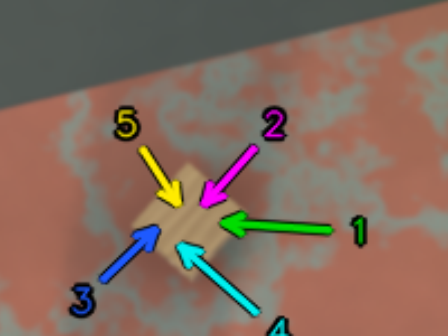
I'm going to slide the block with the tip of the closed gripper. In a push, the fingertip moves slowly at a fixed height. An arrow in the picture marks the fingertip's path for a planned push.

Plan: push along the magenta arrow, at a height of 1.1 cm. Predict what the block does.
It slides along with almost no turn.
